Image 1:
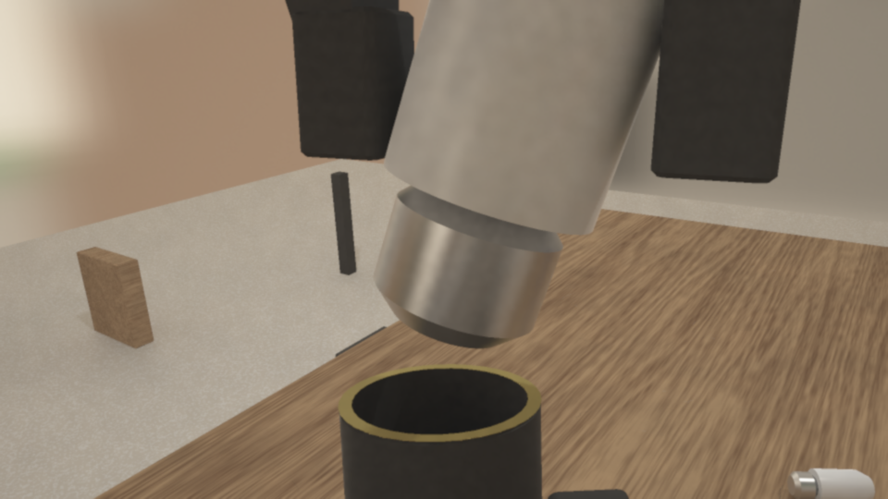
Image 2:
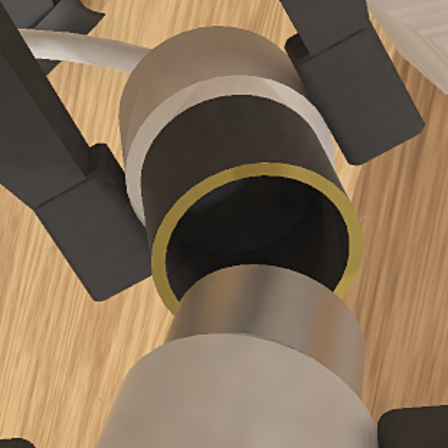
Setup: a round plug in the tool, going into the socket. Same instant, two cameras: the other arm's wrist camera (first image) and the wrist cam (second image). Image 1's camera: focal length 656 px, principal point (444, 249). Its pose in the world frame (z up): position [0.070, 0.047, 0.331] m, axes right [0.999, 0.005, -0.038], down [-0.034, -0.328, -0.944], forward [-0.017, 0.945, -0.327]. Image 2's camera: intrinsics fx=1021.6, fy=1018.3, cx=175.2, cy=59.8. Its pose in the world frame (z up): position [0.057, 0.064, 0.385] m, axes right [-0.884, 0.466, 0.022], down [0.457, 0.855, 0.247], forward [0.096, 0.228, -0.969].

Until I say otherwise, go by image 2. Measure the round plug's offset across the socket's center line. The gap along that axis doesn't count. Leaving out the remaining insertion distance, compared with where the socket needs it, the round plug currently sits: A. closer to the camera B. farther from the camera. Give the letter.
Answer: B
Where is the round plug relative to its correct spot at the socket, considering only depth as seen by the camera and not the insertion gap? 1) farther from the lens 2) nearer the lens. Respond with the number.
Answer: 1
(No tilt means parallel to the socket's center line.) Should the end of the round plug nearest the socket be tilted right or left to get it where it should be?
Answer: left
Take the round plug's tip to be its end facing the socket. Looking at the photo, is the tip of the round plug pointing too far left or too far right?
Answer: It's pointing too far right.
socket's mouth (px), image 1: (439, 397)
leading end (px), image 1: (447, 320)
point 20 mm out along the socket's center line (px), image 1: (432, 204)
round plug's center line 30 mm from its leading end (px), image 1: (542, 31)
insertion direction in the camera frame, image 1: [0.04, 0.99, 0.15]
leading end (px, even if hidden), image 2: (272, 324)
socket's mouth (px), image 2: (258, 256)
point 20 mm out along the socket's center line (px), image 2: (303, 400)
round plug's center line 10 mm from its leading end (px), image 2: (253, 404)
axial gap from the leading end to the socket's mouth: 8 mm
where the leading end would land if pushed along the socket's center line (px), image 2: (257, 275)
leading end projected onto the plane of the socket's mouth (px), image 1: (449, 390)
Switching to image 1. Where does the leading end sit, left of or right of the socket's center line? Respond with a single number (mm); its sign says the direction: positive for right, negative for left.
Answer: 1
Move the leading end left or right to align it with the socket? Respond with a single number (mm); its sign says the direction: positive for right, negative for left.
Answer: -1
